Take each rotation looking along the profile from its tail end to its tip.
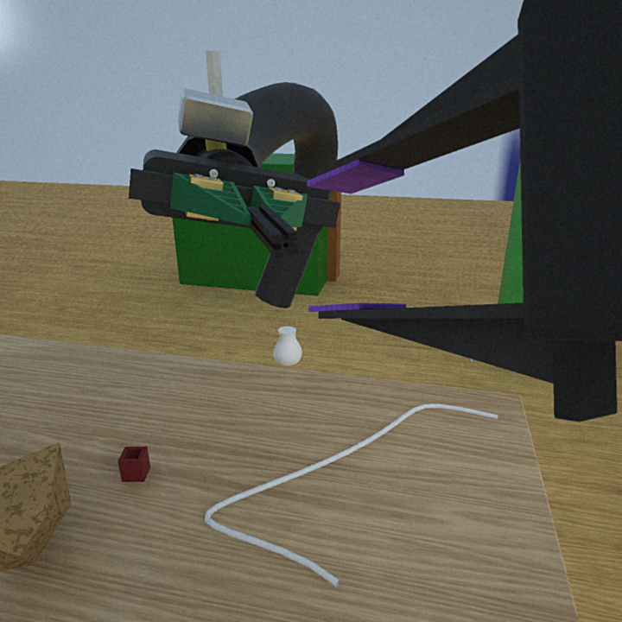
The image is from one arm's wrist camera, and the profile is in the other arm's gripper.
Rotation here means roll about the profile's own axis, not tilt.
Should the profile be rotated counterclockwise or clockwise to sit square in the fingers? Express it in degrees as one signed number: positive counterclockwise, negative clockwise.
17
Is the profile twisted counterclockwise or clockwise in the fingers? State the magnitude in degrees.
Clockwise, 17°
